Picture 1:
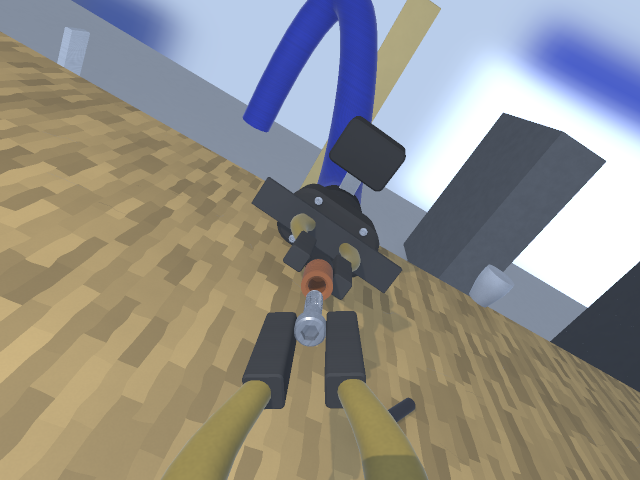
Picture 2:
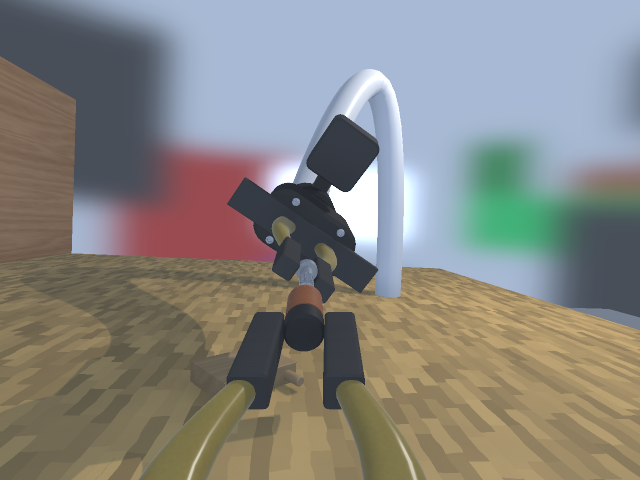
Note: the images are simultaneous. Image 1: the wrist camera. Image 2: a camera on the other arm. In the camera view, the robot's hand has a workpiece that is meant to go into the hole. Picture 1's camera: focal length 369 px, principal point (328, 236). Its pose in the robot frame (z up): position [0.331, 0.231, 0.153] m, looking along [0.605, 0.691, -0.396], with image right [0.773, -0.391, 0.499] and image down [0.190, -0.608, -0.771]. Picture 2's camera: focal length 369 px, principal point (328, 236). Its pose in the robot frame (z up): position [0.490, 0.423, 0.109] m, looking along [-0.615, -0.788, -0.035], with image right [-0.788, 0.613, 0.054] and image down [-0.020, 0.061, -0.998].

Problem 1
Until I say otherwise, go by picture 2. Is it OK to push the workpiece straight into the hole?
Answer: Yes. It's lined up and straight, so guide it straight in.
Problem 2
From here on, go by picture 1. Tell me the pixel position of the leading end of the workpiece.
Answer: (314, 297)
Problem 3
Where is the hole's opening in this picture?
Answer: (316, 286)
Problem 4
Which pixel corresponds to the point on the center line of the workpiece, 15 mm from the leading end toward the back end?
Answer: (312, 316)
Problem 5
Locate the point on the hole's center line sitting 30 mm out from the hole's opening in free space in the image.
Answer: (312, 323)
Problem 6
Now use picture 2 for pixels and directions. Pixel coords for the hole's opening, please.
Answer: (304, 300)
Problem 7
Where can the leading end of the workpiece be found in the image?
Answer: (306, 289)
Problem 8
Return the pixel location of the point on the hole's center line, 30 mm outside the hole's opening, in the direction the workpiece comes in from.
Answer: (305, 272)
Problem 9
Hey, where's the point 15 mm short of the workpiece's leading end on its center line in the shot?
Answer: (306, 276)
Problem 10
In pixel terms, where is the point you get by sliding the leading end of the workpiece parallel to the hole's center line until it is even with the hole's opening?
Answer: (305, 300)
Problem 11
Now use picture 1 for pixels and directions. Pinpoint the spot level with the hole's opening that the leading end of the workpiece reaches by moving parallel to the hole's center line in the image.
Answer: (316, 286)
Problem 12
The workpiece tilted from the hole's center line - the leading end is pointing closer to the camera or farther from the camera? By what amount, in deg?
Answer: 0 deg
